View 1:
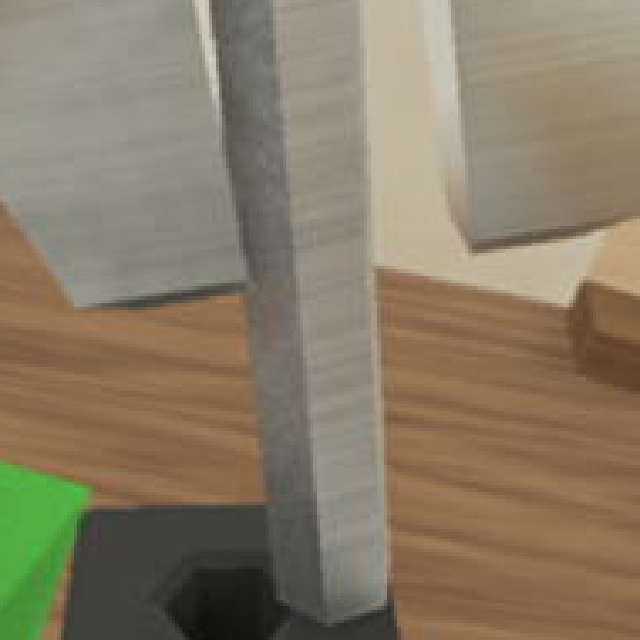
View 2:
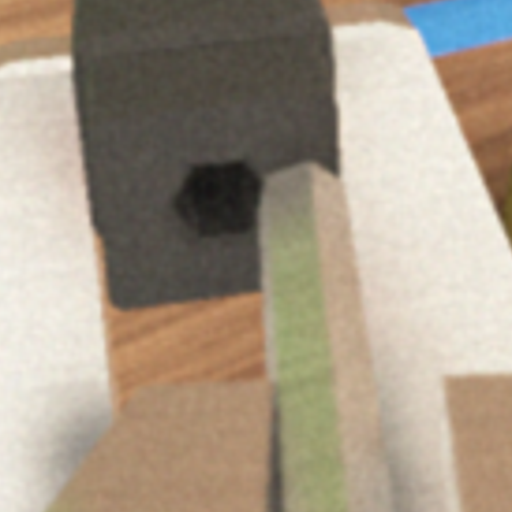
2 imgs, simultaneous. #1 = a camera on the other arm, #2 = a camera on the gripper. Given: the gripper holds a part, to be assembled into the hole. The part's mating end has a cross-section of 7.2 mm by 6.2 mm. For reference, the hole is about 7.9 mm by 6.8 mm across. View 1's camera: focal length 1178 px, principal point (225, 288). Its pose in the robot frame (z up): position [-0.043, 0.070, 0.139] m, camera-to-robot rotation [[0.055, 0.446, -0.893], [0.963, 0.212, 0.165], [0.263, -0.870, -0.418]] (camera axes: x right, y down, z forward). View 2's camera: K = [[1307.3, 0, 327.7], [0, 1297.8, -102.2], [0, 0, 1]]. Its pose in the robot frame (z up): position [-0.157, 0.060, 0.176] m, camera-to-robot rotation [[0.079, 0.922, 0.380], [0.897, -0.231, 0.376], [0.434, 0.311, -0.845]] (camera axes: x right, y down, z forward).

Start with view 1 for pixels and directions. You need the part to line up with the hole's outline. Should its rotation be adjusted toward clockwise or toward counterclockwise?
It should be adjusted toward clockwise.

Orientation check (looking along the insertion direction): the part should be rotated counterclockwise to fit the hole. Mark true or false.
False

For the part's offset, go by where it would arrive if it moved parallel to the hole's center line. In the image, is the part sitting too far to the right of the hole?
Yes

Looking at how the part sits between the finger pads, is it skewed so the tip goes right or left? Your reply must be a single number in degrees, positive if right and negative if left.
-4

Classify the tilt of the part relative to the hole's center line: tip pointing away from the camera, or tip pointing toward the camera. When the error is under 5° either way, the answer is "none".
none

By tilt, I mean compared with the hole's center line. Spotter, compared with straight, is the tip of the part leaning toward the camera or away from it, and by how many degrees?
Away from the camera, 2°

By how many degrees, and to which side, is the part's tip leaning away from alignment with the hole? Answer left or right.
5 degrees, right

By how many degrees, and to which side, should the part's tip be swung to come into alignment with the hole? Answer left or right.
5 degrees, left
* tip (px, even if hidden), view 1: (334, 586)
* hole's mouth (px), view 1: (228, 596)
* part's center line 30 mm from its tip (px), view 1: (294, 100)
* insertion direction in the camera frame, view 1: [0.02, 0.89, 0.45]
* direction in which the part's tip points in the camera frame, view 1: [0.11, 0.87, 0.47]
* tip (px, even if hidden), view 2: (301, 195)
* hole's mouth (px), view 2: (222, 205)
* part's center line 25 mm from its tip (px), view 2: (325, 444)
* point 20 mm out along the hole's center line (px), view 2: (250, 385)
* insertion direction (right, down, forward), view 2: [-0.16, -0.36, 0.92]
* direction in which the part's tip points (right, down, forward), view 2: [-0.08, -0.40, 0.91]
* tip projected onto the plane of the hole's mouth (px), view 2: (301, 192)
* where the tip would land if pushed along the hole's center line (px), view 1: (334, 591)

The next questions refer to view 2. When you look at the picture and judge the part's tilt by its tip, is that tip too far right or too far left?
The tip is too far right.

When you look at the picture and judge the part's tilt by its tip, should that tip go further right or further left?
The tip should go further left.
